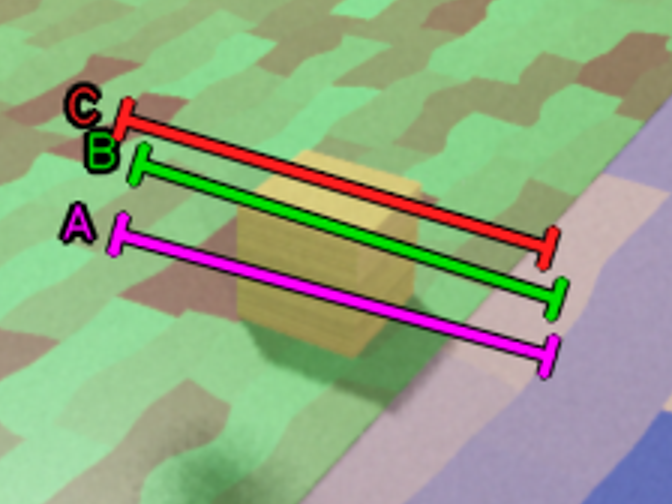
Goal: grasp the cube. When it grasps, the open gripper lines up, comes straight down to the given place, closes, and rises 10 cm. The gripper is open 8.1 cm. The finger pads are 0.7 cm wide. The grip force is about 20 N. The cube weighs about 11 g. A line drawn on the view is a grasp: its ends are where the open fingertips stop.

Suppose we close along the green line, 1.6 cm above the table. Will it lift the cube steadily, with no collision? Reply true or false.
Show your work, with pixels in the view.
Open fingertips: (139, 164) and (556, 299)
Way in: clear.
The fingers overlap it by 0.6 cm from their tips.
Width at the pads: 2.2 cm
Once gripped, the pads press on it head-on.
Weight: about 11 g
Center of mass: (328, 250), 0.0 cm horizontally from the middle of where it's gripped
The pads can hold that.
Answer: true
